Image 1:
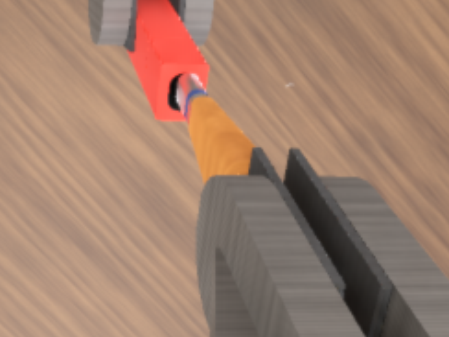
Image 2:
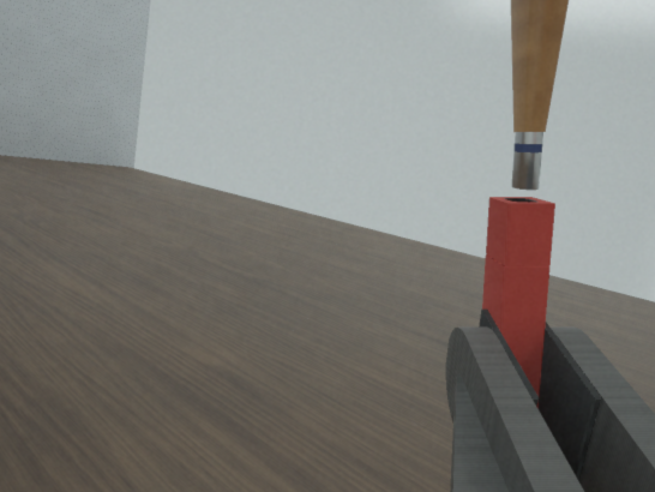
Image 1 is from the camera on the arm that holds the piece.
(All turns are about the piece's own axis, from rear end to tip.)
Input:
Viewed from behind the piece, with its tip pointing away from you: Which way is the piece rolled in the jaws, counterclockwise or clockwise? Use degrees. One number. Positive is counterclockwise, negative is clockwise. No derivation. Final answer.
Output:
0
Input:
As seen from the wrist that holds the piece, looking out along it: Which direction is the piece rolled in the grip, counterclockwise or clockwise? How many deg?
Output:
0°
